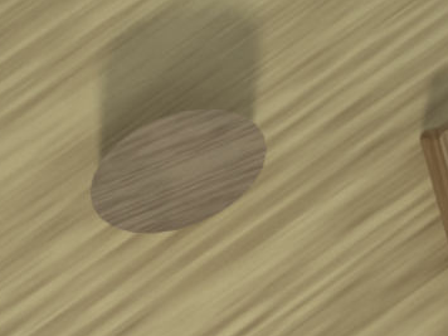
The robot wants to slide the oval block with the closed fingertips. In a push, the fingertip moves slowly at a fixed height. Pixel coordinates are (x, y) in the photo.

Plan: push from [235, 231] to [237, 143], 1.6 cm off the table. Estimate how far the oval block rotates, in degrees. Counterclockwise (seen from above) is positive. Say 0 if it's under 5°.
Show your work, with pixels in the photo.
In the photo, it goes mostly up.
The center of mass is at [176, 167].
The push's line passes right of the center of mass.
Pushing up, right of the center of mass, turns it counterclockwise.
Answer: 34
